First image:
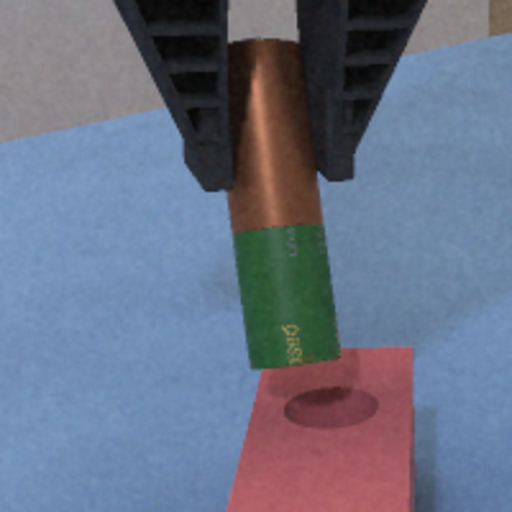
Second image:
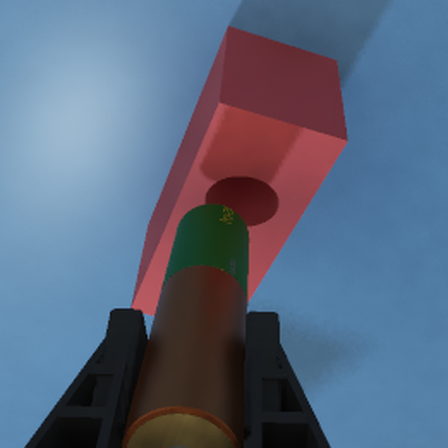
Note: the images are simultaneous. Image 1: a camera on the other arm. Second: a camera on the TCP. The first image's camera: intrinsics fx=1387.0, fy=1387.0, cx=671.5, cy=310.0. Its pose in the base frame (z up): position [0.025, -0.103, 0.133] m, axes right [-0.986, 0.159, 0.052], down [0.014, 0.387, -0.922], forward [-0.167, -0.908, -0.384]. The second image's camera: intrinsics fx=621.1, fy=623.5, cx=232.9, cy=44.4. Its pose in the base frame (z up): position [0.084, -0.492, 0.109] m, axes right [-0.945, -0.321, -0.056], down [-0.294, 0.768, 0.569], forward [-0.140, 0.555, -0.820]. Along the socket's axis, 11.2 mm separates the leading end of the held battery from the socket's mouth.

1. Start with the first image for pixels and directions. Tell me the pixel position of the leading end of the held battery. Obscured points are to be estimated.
(296, 364)

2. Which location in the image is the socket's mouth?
(331, 407)

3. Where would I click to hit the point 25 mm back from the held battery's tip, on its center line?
(280, 242)

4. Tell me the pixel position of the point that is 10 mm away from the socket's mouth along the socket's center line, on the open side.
(329, 364)

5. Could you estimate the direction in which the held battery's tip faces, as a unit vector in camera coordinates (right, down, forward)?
[0.12, 0.99, 0.03]

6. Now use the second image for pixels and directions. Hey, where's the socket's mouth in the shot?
(241, 202)

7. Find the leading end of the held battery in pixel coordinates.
(212, 237)

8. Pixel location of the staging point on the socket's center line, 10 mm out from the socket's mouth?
(240, 233)

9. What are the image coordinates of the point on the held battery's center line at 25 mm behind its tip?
(204, 297)

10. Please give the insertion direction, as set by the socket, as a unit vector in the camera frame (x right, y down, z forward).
[0.06, -0.57, 0.82]

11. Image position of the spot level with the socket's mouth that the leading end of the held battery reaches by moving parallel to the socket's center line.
(216, 201)

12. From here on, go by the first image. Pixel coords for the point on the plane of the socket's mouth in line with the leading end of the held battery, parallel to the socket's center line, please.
(299, 413)

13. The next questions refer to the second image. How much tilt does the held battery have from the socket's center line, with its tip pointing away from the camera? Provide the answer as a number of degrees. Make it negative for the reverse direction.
23
